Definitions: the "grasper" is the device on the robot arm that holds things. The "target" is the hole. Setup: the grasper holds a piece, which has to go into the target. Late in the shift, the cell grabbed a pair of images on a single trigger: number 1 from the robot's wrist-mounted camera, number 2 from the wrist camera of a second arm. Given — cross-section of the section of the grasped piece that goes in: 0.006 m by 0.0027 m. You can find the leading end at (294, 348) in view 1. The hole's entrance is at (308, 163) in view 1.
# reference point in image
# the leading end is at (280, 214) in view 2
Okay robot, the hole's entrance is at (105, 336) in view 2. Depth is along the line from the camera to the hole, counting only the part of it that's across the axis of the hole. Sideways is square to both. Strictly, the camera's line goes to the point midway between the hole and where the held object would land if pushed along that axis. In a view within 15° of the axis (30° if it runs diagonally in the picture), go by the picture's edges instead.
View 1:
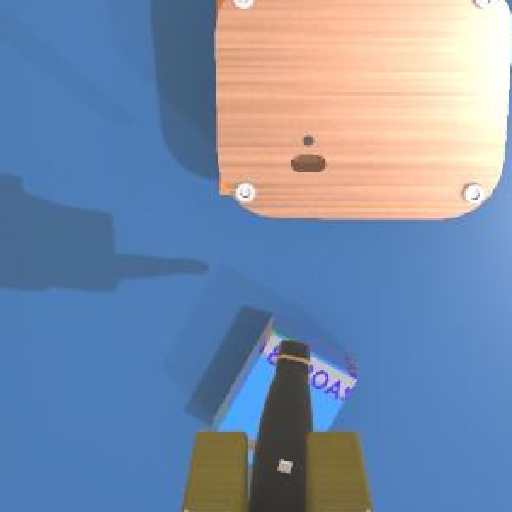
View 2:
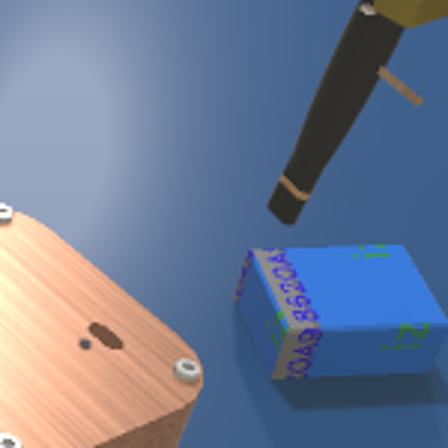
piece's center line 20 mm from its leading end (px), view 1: (288, 411)
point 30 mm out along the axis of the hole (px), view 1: (310, 209)
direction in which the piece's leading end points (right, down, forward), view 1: [0.07, -0.27, 0.96]
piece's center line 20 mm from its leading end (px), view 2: (333, 110)
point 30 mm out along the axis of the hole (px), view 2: (159, 181)
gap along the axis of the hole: 16.2 mm
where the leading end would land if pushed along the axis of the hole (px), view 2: (248, 292)
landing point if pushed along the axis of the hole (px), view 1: (294, 311)
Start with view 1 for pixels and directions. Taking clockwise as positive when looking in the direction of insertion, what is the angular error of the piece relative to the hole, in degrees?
11°
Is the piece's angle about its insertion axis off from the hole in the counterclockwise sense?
No.
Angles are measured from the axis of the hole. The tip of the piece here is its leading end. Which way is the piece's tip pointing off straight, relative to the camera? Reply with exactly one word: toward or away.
toward
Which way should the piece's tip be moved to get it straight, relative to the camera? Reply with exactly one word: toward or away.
away
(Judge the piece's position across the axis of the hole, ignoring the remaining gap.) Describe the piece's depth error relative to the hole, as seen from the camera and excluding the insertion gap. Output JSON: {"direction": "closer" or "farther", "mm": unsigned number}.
{"direction": "farther", "mm": 30.7}
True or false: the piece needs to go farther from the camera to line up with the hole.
False
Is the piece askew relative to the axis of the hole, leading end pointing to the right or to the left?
right
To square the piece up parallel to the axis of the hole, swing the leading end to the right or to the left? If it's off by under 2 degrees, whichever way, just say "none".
left
